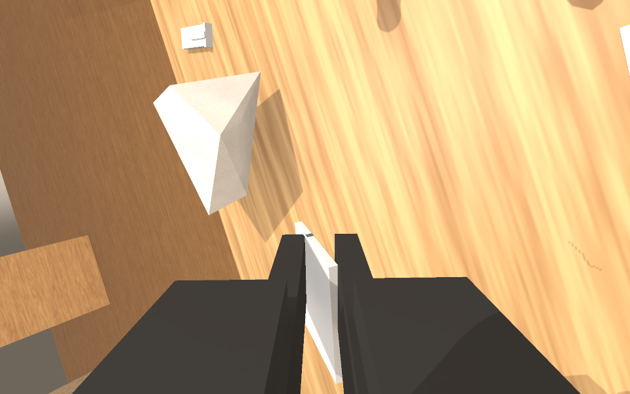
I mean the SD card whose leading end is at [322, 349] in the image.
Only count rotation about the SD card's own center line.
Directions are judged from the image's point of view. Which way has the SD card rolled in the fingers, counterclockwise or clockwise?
Counterclockwise
